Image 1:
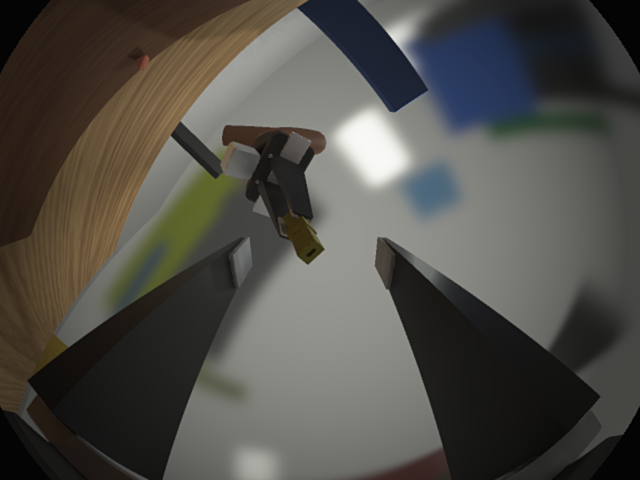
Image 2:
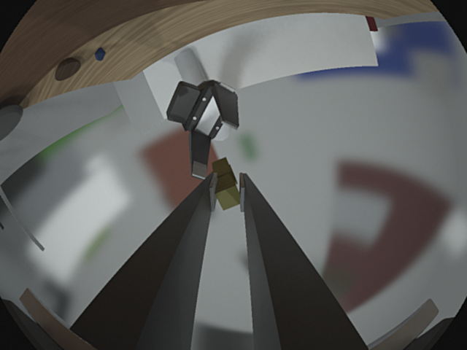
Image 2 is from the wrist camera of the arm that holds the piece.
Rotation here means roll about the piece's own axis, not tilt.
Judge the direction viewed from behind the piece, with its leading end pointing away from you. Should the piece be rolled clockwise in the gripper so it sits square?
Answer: yes

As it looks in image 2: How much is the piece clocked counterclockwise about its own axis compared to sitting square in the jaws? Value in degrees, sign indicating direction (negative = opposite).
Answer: 20

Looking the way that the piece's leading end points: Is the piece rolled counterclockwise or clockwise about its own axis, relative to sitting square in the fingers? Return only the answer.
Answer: counterclockwise
